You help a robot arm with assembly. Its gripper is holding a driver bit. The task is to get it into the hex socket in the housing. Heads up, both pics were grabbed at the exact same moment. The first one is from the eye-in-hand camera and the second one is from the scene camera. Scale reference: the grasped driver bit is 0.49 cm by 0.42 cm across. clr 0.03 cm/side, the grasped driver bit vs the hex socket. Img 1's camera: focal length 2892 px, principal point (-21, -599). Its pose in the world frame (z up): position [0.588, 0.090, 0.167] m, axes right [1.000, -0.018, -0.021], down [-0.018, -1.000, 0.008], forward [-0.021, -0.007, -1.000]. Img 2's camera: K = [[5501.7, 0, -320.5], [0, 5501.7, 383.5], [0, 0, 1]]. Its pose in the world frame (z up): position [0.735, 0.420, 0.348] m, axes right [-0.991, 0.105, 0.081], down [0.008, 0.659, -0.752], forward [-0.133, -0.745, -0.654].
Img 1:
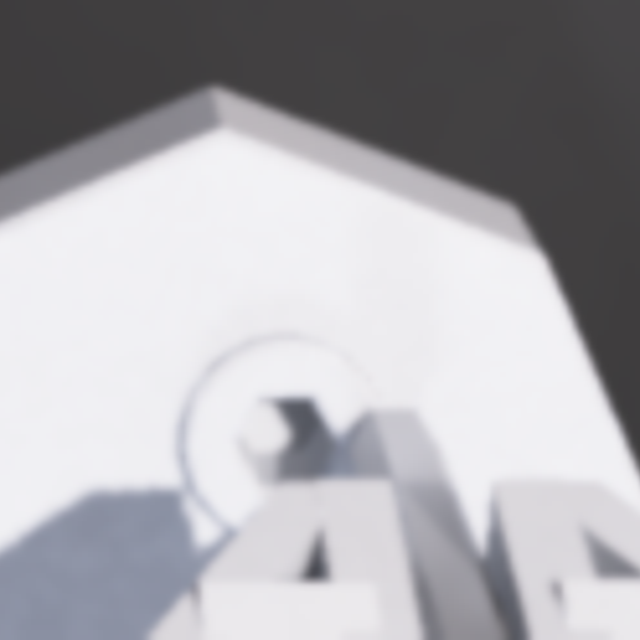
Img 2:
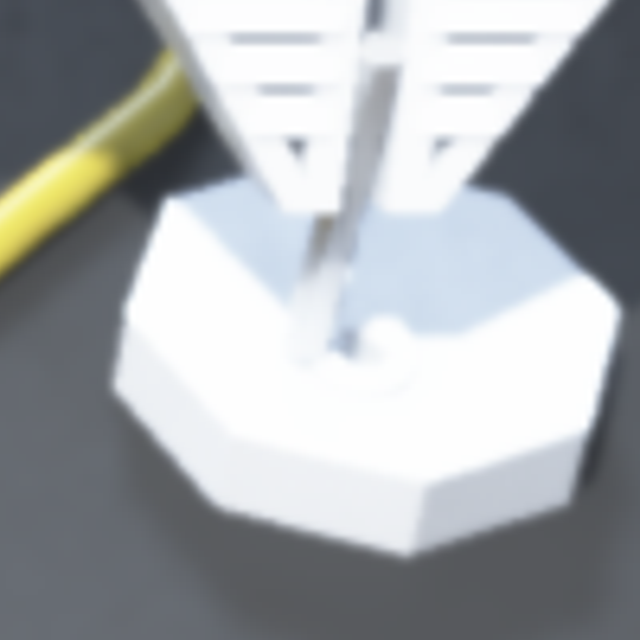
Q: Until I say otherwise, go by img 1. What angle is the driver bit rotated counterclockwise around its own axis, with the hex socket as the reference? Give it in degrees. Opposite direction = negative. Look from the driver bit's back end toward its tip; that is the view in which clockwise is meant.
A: 0.0
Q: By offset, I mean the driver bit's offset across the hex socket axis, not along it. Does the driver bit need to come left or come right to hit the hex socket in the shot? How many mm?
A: Left, 6 mm
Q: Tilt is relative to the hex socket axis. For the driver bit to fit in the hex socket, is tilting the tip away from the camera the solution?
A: No
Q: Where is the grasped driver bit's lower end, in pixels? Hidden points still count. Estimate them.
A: (395, 445)
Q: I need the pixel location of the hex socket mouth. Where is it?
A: (287, 445)
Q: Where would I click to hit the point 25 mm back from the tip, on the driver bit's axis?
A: (450, 613)
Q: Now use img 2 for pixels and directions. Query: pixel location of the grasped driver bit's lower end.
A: (304, 347)
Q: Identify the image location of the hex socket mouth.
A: (362, 349)
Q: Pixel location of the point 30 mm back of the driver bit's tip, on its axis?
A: (366, 114)
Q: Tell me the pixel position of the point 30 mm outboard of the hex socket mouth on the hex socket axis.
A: (415, 102)
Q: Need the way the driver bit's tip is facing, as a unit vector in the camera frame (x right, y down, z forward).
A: [-0.11, 0.71, 0.70]
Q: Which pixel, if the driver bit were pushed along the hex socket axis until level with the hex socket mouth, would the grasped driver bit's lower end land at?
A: (304, 350)
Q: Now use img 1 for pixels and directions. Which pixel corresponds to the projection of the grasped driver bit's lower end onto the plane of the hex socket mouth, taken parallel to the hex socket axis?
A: (394, 443)
